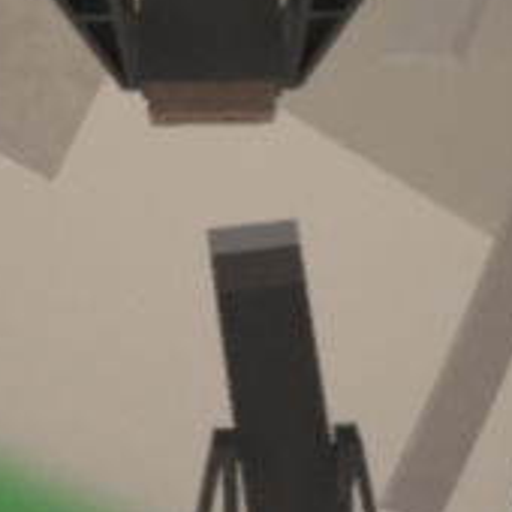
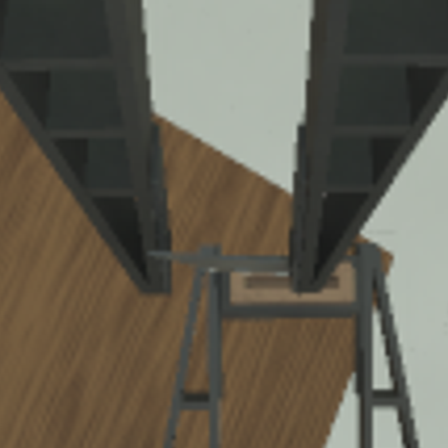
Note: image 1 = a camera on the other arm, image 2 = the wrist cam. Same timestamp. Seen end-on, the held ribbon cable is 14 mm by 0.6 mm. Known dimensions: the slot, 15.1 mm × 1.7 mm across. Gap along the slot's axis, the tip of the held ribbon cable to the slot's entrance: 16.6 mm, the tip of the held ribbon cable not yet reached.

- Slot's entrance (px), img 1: [212, 120]
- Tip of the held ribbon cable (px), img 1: [251, 224]
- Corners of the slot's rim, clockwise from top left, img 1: [164, 119], [260, 118], [260, 121], [164, 122]
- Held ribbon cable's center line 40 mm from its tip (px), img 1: [290, 484]
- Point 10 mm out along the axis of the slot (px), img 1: [213, 182]
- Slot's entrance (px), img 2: [291, 281]
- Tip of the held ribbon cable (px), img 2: [258, 272]
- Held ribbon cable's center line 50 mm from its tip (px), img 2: [217, 257]
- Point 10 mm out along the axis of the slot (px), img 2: [295, 276]
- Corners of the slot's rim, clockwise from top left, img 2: [244, 276], [338, 275], [338, 286], [245, 287]
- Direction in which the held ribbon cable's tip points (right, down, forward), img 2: [0.10, 0.03, 0.99]
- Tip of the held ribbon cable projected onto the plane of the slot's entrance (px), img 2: [256, 281]
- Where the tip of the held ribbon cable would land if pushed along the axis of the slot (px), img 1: [248, 119]

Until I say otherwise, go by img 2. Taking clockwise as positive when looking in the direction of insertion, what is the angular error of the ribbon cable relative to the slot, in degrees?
4°

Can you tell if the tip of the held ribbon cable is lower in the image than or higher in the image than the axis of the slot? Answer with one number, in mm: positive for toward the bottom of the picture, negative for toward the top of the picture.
0.0

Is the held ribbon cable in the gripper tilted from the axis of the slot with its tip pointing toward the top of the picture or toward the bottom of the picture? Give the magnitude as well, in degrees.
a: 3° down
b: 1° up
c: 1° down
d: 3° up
d

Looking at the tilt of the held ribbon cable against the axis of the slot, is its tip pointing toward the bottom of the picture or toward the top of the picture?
Up

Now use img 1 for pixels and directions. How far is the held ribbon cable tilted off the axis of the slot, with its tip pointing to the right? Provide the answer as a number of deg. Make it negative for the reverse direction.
-6

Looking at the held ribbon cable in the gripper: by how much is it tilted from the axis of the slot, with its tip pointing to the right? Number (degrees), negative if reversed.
-6
